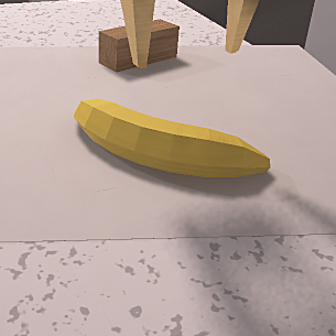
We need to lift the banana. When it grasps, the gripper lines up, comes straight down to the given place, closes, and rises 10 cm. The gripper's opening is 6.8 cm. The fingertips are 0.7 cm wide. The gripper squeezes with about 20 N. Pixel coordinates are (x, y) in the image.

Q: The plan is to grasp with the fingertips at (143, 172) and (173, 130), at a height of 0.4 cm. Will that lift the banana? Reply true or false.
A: true
